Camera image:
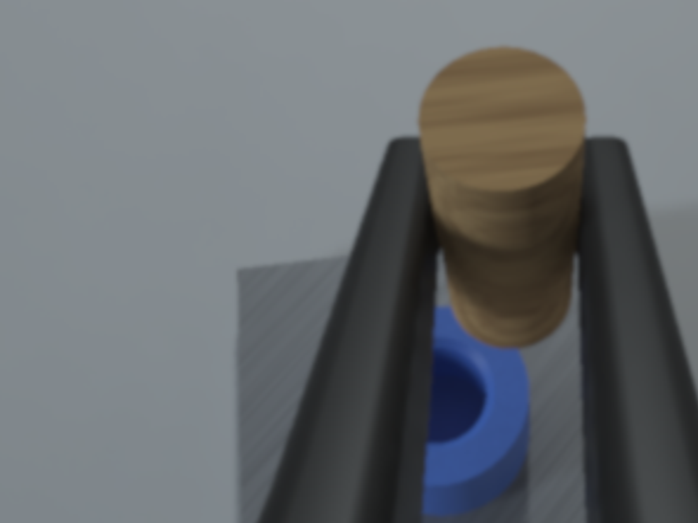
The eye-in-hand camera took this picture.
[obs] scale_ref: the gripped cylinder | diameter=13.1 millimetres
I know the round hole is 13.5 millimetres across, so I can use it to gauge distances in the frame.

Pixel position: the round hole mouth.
(436, 392)

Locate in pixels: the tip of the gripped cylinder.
(511, 290)

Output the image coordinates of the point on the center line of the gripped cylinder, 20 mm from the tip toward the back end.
(506, 206)

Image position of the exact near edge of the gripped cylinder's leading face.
(521, 348)

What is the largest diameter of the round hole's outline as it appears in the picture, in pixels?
101

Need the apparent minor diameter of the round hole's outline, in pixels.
95

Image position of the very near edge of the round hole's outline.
(443, 441)

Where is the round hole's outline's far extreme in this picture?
(430, 345)

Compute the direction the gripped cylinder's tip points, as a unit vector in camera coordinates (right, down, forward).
[-0.01, 0.46, 0.89]

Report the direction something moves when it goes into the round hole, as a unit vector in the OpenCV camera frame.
[-0.01, 0.46, 0.89]

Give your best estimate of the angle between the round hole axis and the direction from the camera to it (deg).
18

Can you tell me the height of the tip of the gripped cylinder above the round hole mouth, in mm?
36.1

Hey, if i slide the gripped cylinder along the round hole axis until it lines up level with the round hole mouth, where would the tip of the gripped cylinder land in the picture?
(515, 392)

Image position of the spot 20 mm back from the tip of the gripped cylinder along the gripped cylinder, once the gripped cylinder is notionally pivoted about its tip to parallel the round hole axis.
(507, 206)
